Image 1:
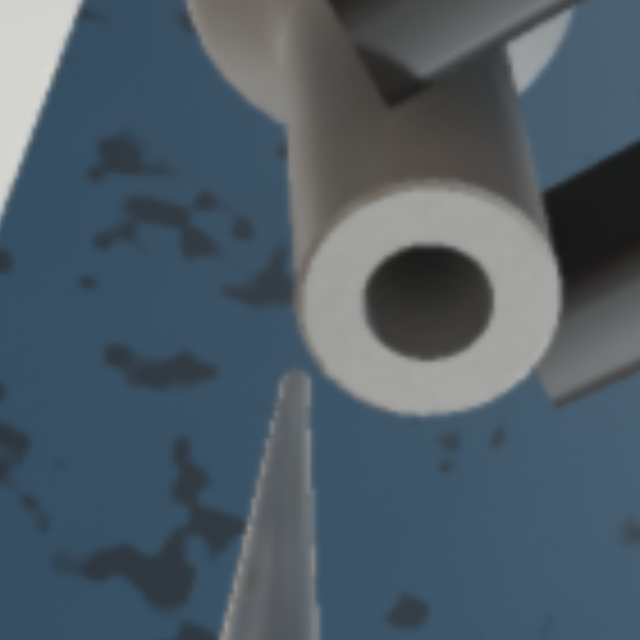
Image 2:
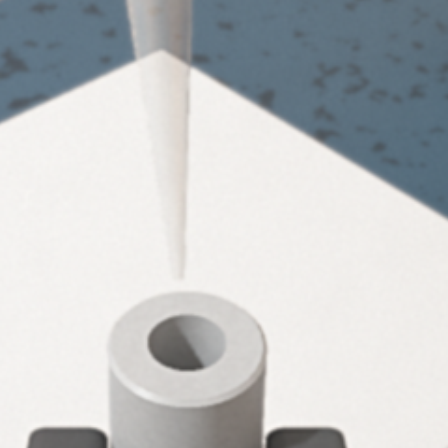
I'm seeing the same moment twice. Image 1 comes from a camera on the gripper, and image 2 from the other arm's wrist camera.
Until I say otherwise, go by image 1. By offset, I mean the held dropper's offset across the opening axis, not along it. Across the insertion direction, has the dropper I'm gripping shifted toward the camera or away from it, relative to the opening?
It has shifted away from the camera.
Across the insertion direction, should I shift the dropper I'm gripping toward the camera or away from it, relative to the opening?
I should shift it toward the camera.
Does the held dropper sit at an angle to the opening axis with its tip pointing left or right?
right
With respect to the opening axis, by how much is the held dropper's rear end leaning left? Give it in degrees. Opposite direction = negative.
5
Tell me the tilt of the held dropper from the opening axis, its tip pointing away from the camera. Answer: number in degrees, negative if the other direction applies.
-6
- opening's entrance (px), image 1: [428, 302]
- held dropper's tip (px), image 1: [295, 378]
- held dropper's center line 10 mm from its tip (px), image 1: [283, 497]
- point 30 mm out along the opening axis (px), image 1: [474, 635]
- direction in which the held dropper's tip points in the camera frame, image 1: [0.12, -0.45, 0.88]
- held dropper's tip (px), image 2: [178, 276]
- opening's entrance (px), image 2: [187, 342]
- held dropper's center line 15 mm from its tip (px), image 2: [168, 128]
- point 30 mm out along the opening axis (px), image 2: [189, 34]
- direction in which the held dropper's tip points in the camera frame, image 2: [0.06, 0.95, 0.31]
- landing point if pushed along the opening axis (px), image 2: [178, 278]
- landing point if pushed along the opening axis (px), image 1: [295, 376]
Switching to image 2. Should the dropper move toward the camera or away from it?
toward
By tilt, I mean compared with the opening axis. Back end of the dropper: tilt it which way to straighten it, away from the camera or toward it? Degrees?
Toward the camera, 7°
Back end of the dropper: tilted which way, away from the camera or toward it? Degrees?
Away from the camera, 7°
